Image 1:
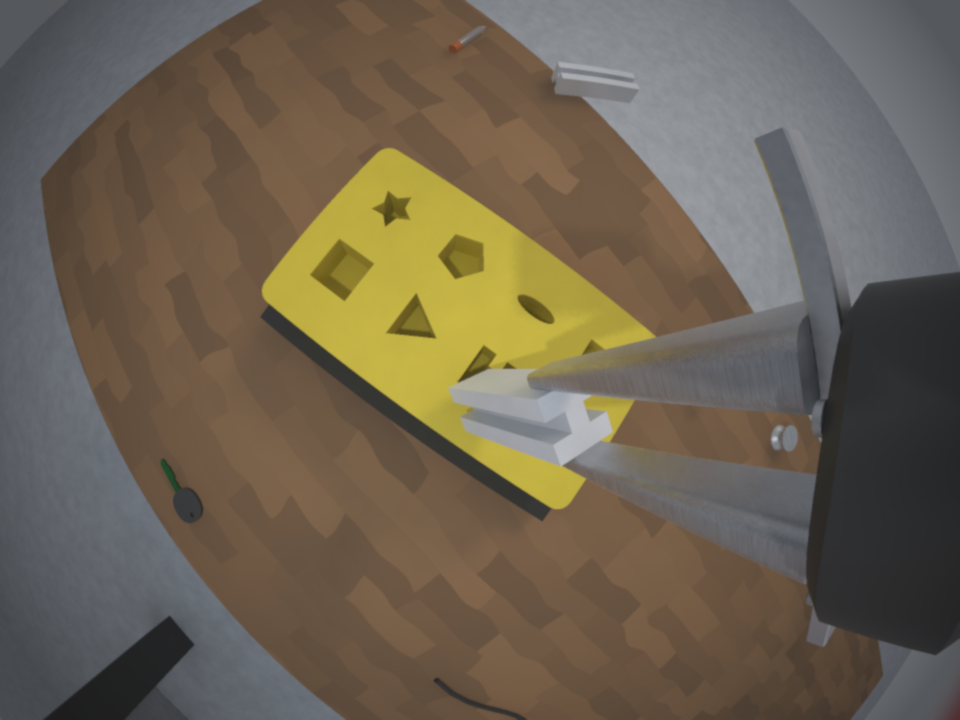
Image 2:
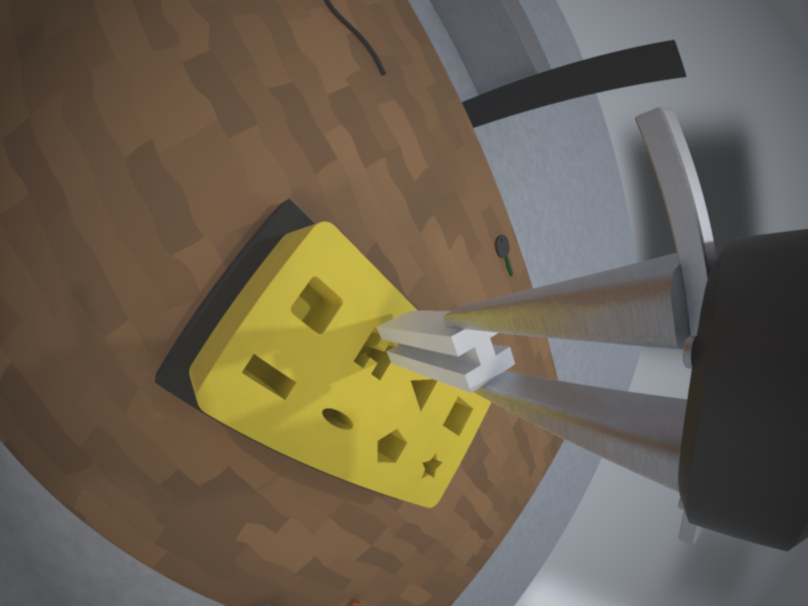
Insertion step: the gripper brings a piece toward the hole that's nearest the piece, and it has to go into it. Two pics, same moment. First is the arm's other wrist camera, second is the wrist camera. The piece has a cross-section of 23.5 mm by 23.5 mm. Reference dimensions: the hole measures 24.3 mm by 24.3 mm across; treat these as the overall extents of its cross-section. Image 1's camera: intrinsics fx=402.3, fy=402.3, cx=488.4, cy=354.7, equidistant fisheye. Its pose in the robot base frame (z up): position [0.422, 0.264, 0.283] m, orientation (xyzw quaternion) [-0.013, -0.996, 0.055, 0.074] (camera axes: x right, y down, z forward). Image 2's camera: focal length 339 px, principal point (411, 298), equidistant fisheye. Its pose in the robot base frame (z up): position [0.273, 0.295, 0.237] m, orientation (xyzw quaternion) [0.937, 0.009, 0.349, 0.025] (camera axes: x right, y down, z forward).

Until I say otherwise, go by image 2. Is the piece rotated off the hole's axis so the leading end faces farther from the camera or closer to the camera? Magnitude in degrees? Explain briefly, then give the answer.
Leading end at (401, 336)
50 mm back along its center line: (443, 344)
If it were straight, that would be at (466, 350)
The difference has a component of 20.0 px closer to the camera
At about 1.38 px/mm, that's 20.0 / 1.38 = 14.5 mm
Its tail end leans asin(14.5 / 50) = 17° that way, so its leading end points farther from the camera
=> 17 degrees farther

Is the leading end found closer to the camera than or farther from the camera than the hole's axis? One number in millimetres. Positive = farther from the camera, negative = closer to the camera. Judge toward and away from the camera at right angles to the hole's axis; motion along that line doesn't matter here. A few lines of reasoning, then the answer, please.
Leading end at (401, 336), hole at (377, 354)
Gap along the axis ≈ 12.4 mm
Pushed straight in, it lands at (388, 334)
Its miss has a component of 5.6 px farther from the camera
Scale that way ≈ 1.29 px/mm
Offset = 5.6 / 1.29 = 4.3 mm
=> 4.3

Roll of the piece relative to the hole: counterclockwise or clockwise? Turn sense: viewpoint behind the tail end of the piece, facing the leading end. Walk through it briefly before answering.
Across its leading end, its midline runs from (394, 318) to (408, 354)
Matched to the hole, that would run from (386, 325) to (415, 347)
So it's rolled about 31° clockwise
=> Clockwise

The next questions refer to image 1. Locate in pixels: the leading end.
(477, 399)

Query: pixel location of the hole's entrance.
(489, 376)

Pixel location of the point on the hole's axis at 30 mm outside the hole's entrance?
(498, 372)

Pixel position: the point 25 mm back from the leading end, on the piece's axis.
(499, 403)

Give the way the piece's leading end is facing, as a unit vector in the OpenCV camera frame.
[-0.42, 0.03, 0.91]

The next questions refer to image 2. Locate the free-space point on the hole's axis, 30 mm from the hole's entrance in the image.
(409, 364)

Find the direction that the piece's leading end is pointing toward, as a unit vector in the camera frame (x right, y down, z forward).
[-0.42, 0.03, 0.91]

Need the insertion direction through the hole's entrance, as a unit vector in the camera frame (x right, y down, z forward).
[-0.65, -0.05, 0.75]

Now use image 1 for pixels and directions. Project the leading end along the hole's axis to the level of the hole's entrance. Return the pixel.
(474, 399)

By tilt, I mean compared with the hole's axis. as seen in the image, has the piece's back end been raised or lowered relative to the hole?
it's been lowered.

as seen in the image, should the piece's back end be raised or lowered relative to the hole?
it should be raised.
